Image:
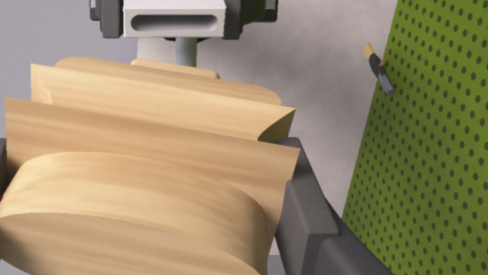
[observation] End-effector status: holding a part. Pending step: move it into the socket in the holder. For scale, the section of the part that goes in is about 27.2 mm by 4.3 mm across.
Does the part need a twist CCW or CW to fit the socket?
It needs a 6° twist CCW.
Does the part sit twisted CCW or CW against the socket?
It sits twisted 6° CW.
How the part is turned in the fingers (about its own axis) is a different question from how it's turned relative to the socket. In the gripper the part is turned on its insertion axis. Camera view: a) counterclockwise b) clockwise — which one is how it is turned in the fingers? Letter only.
b
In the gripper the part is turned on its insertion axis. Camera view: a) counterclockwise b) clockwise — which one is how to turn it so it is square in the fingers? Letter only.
a
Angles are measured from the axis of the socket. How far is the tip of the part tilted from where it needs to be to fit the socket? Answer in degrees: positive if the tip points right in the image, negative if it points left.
+10°
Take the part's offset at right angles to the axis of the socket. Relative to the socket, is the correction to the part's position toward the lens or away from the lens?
Toward the lens
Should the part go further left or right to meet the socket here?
right
